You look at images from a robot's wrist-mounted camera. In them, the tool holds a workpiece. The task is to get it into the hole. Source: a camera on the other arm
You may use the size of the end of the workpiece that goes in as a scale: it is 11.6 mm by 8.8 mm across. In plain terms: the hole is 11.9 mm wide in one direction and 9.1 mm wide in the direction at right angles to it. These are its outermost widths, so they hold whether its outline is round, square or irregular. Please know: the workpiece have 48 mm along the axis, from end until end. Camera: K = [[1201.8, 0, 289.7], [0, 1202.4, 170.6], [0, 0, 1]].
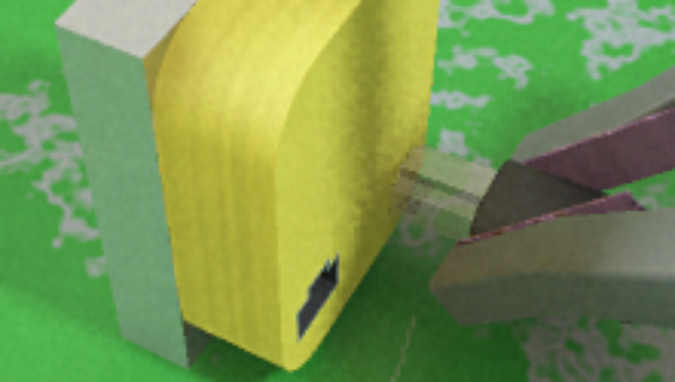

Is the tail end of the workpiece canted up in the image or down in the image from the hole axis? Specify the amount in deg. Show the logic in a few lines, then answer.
Leading end at (404, 178)
20 mm back along its center line: (515, 220)
If it were straight, that would be at (514, 222)
The difference has a component of 3.0 px up in the image
At about 6.07 px/mm, that's 3.0 / 6.07 = 0.5 mm
Its tail end leans asin(0.5 / 20) = 1° that way, so its leading end points down in the image
Answer: up, 1°
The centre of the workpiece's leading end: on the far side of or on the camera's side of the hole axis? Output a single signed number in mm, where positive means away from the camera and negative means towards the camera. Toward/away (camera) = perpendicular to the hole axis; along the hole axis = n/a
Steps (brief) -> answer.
Leading end at (404, 178), hole at (318, 298)
Gap along the axis ≈ 0.3 mm
Pushed straight in, it lands at (403, 177)
Its miss has a component of 31.1 px away from the camera
Scale that way ≈ 1.65 px/mm
Offset = 31.1 / 1.65 = 18.8 mm
Answer: 18.8
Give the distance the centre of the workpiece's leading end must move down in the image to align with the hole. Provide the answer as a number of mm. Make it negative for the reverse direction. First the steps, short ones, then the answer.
Leading end at (404, 178), hole at (318, 298)
Gap along the axis ≈ 0.3 mm
Pushed straight in, it lands at (403, 177)
Its miss has a component of 143.5 px up in the image
Scale that way ≈ 6.15 px/mm
Offset = 143.5 / 6.15 = 23.3 mm
Answer: 23.3
